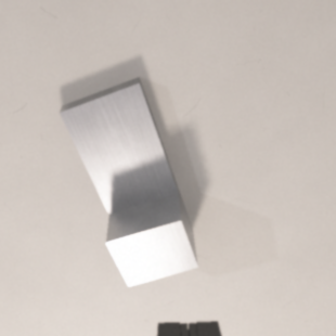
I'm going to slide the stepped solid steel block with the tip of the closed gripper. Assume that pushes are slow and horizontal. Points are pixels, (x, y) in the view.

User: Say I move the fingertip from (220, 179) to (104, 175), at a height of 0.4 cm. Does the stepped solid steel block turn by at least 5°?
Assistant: Yes
